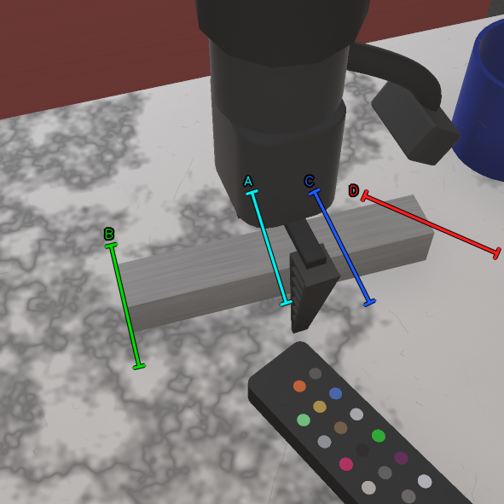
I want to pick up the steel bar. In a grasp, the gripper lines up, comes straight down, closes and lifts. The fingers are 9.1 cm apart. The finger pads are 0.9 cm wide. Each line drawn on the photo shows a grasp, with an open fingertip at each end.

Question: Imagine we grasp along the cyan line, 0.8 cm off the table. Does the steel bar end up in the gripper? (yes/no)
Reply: yes
